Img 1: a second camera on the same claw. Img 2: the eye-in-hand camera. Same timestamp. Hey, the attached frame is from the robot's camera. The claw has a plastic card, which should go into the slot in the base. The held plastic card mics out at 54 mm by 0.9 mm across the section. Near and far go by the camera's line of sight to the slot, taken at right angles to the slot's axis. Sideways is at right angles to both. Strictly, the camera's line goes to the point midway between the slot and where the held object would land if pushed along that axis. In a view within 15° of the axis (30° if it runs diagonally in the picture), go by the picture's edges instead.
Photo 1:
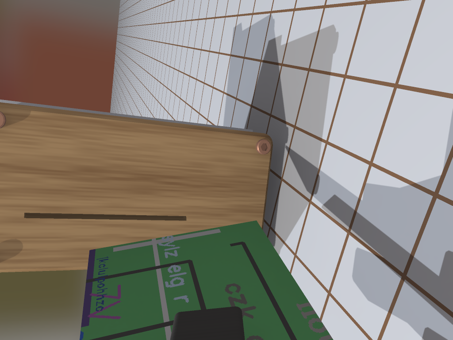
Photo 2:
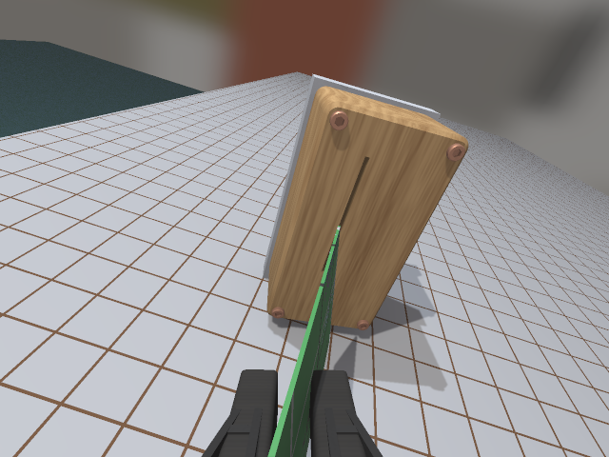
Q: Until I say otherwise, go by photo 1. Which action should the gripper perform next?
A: Tilt the plastic card's tail end 11° right and 13° closer to the camera, pivoting on its tip. Turn it 14° clockwise, as seen from its tail end. Move the plastic card 16.0 mm left and 10.6 mm closer to the camera. Then slide it straight in.
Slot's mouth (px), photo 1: [111, 217]
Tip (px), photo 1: [177, 235]
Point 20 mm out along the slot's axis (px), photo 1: [115, 232]
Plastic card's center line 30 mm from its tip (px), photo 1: [195, 302]
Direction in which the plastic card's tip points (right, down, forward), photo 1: [-0.27, -0.40, 0.87]
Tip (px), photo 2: [333, 289]
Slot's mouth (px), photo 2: [342, 221]
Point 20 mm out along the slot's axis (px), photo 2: [351, 250]
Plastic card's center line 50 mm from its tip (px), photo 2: [304, 414]
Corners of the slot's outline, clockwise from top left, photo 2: [364, 157], [369, 159], [325, 271], [321, 270]
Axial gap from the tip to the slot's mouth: 20.0 mm
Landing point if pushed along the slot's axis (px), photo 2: [327, 257]
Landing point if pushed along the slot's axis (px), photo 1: [165, 219]
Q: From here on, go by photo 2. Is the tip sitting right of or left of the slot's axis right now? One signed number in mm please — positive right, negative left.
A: -10.0
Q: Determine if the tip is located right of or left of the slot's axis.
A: Left
